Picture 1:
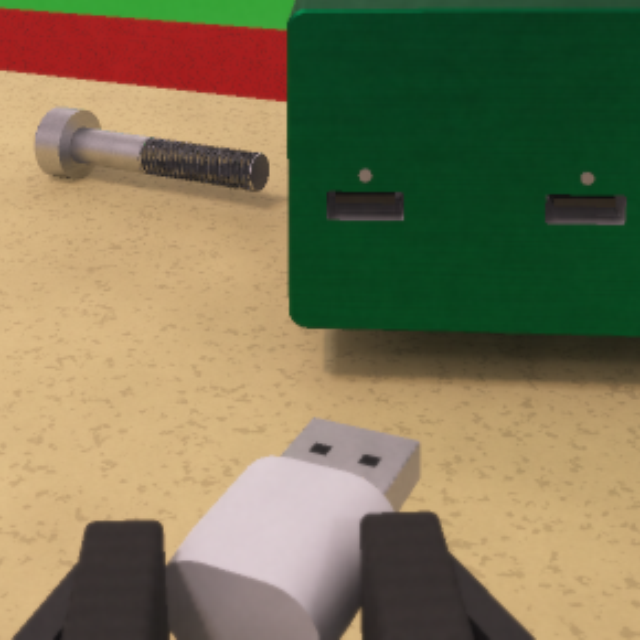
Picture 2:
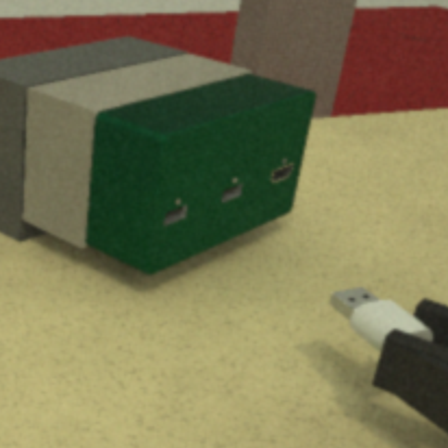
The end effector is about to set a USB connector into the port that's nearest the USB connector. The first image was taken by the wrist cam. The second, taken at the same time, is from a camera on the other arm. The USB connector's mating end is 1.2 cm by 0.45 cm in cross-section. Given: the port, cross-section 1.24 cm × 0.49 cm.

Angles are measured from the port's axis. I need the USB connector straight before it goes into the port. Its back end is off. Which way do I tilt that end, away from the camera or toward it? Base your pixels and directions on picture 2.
Away from the camera.

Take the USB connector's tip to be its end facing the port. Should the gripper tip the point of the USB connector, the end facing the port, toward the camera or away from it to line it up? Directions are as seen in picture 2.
Toward the camera

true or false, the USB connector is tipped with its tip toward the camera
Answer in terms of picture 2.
false

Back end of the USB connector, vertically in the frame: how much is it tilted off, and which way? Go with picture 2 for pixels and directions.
11°, down

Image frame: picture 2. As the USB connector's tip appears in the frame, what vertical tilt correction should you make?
Tip tilted down

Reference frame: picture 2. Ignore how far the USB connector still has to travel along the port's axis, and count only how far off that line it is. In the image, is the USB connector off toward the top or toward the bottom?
Bottom

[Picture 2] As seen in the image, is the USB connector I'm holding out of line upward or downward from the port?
downward

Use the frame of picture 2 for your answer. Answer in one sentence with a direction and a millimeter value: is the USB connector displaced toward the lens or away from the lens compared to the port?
It is displaced 1 mm away from the lens.
